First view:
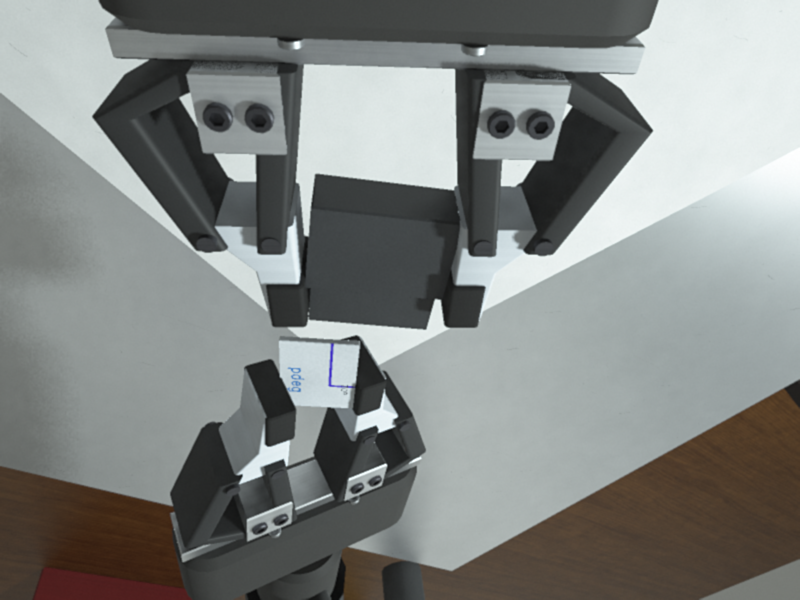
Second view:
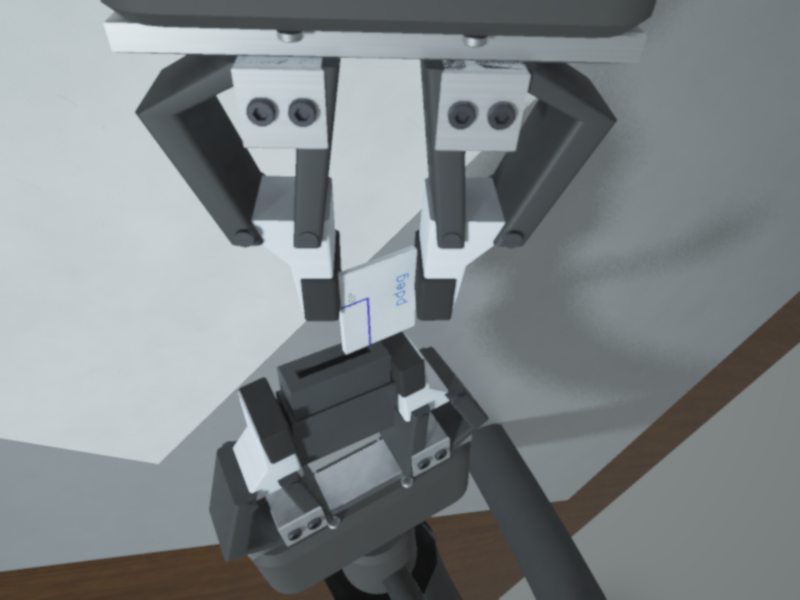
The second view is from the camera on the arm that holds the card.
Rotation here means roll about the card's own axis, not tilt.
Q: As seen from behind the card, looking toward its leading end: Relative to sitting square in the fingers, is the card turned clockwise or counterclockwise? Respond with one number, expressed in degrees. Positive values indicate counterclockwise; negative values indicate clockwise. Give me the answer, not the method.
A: 27

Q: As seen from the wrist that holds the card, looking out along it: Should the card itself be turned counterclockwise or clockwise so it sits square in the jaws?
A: Clockwise

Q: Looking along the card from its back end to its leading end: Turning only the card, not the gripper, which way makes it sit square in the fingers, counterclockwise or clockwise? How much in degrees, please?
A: Clockwise, 27 degrees
